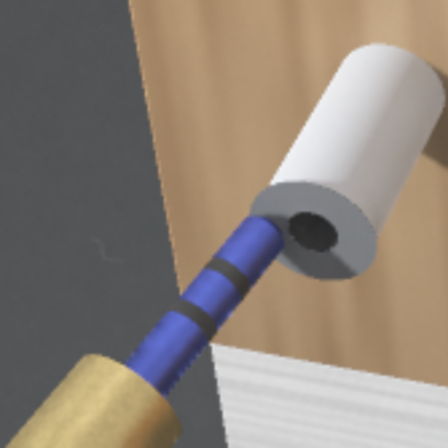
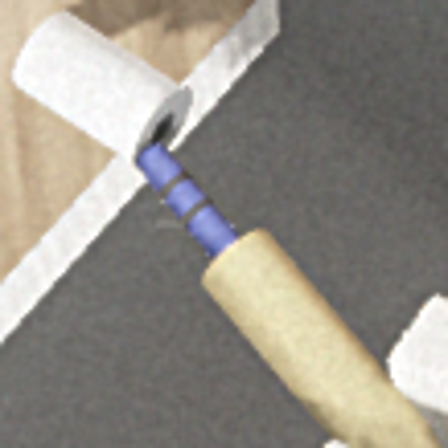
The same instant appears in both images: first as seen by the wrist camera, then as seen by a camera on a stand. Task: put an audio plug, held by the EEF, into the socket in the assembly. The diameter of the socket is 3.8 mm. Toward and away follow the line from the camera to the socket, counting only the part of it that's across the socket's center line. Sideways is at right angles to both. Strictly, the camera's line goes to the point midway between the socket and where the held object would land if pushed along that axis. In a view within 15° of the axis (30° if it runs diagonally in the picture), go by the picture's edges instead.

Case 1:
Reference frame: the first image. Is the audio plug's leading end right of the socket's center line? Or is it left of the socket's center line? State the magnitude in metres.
0.0029 m left
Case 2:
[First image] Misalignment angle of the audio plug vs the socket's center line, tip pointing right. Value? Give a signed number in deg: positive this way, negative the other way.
9.1
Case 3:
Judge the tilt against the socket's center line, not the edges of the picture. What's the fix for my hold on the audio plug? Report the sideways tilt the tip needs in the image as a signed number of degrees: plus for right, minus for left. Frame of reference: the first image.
-9.1°
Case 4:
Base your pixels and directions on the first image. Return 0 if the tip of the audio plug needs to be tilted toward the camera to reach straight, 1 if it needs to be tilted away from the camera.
1
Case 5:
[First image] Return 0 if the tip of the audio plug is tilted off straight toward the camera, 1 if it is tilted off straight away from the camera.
0
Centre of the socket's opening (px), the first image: (313, 231)
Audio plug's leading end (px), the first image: (268, 227)
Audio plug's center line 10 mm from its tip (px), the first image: (172, 345)
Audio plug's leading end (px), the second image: (146, 152)
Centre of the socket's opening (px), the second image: (162, 127)
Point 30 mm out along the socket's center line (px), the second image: (407, 289)
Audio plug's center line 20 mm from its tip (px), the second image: (273, 303)
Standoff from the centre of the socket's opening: 0.0005 m
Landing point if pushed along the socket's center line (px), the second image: (142, 149)
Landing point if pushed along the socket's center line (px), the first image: (271, 222)
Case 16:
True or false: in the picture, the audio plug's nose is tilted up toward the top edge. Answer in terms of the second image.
True
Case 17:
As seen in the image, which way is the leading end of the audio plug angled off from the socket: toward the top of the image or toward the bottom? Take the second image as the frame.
top
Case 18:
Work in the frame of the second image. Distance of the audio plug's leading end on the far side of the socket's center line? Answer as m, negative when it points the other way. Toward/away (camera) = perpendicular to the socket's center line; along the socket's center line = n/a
-0.0013
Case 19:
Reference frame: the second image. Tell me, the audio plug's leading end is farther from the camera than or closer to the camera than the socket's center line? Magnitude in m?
0.0013 m closer
